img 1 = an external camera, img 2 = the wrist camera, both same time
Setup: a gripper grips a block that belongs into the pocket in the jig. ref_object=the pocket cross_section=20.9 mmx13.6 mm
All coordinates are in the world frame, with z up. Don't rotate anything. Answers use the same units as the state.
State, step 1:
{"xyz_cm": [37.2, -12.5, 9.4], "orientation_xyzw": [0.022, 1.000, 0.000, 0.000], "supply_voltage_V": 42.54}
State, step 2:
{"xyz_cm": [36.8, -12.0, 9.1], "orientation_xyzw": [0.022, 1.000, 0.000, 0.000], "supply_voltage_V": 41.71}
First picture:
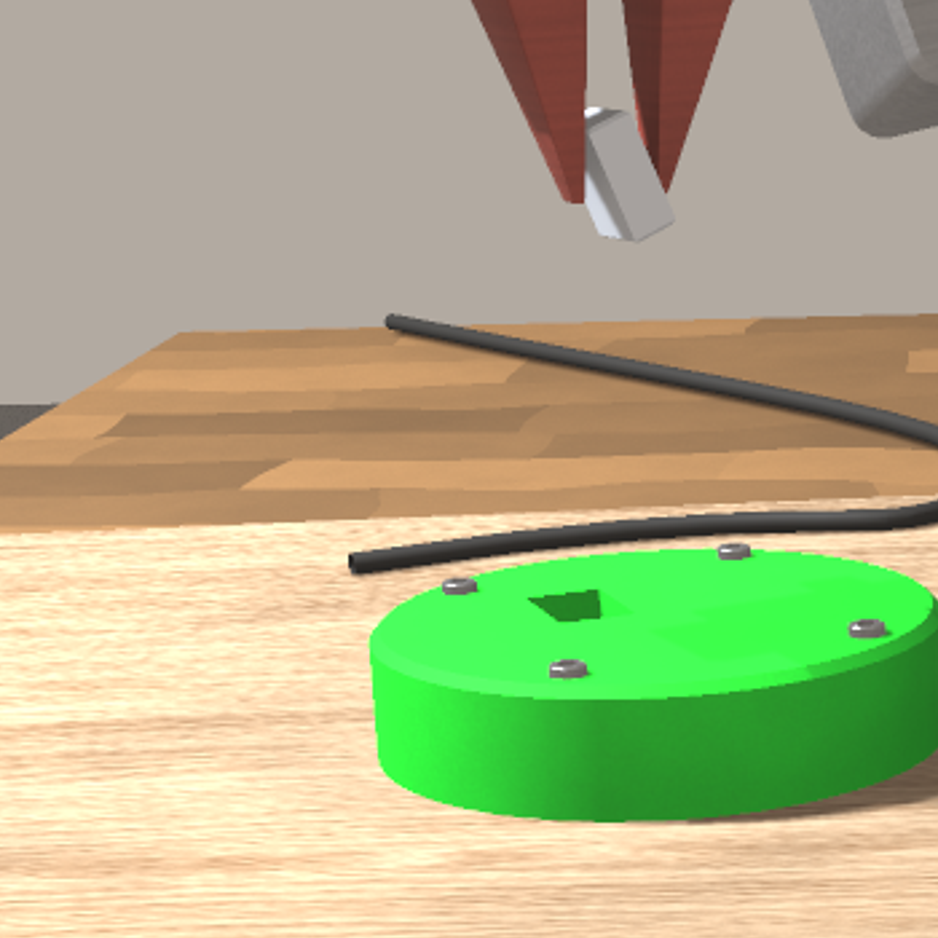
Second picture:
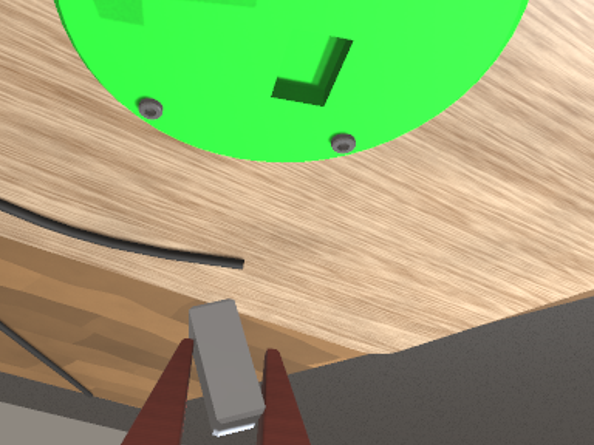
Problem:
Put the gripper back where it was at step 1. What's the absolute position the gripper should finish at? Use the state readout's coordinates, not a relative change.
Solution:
[37.2, -12.5, 9.4]

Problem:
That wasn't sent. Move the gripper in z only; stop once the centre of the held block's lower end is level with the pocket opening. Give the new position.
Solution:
[36.8, -12.0, 2.8]

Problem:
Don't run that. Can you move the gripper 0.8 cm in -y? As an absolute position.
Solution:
[36.8, -12.8, 9.1]
